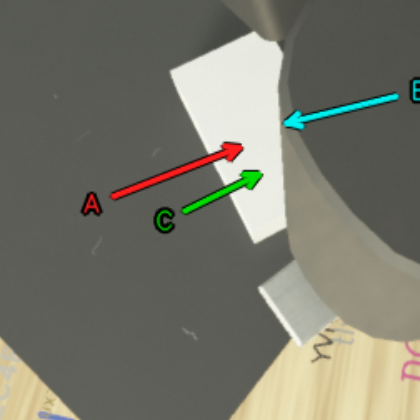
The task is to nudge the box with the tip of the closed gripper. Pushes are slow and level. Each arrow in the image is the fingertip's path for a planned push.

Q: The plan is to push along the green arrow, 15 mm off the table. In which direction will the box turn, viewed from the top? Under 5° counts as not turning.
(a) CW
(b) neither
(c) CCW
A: c

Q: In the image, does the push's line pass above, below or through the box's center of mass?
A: Below it

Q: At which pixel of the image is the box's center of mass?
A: (260, 131)

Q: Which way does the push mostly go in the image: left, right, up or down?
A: right

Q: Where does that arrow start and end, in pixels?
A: From (184, 211) to (258, 174)
